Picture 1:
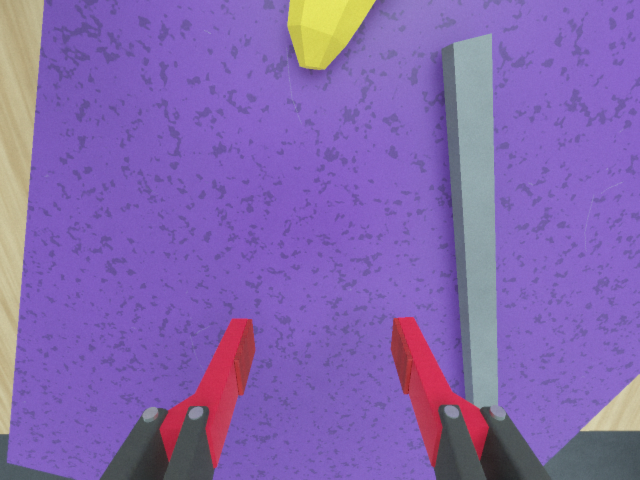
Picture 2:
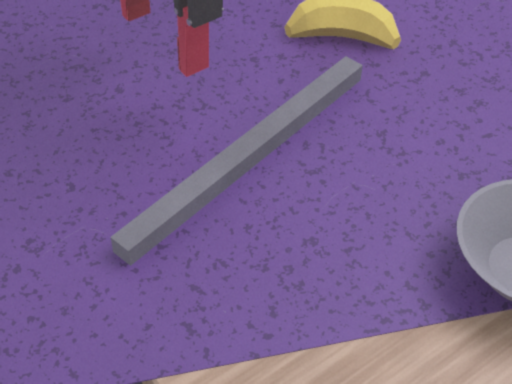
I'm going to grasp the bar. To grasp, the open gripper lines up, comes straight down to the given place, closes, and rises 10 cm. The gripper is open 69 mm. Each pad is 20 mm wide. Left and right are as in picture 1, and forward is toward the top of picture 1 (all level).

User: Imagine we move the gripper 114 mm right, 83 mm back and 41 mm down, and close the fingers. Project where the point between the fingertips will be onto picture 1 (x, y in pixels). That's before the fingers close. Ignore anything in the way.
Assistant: (480, 391)

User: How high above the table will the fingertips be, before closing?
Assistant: 11 mm

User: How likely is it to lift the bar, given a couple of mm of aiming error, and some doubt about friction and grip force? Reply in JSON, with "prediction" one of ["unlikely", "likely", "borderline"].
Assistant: {"prediction": "likely"}
